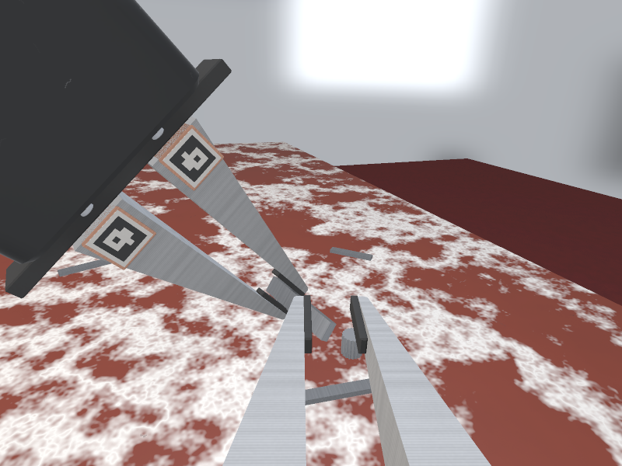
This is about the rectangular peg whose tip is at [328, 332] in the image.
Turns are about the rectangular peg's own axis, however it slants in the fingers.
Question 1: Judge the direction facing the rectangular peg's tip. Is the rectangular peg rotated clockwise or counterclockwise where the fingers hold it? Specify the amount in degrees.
Counterclockwise, 14.2°

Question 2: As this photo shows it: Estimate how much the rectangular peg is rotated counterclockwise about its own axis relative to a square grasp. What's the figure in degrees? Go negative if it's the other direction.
14.2

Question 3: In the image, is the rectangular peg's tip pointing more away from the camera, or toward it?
Toward

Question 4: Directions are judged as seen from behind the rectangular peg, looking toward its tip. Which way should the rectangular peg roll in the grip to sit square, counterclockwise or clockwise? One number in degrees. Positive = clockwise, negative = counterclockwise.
-14.2

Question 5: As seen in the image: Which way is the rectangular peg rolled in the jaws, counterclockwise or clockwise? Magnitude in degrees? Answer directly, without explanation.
Counterclockwise, 14.2°
